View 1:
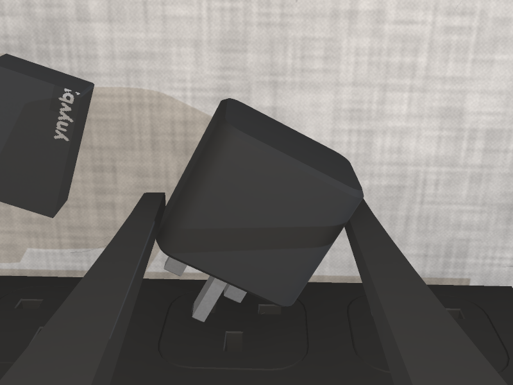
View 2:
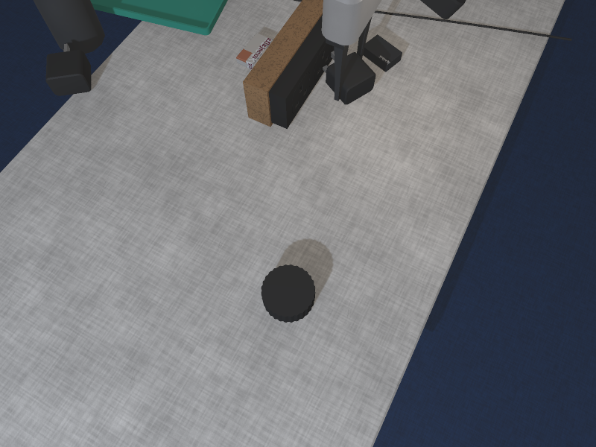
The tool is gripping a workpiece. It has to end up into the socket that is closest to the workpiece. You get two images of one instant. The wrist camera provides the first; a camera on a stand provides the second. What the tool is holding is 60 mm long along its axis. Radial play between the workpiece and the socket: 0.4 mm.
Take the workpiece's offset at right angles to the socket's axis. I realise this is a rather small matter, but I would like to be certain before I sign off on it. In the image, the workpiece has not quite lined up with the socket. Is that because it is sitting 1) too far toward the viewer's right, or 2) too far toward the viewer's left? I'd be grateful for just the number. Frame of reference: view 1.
2
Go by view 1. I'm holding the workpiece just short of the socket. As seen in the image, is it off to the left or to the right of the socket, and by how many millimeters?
To the left, 10.8 mm
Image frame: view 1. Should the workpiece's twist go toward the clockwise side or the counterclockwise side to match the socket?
clockwise
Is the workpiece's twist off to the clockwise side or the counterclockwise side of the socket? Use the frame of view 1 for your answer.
counterclockwise
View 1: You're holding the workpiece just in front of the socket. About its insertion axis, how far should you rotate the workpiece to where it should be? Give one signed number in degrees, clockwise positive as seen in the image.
+2°
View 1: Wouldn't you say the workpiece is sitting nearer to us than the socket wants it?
No
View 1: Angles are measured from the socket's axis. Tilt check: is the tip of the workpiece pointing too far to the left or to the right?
left
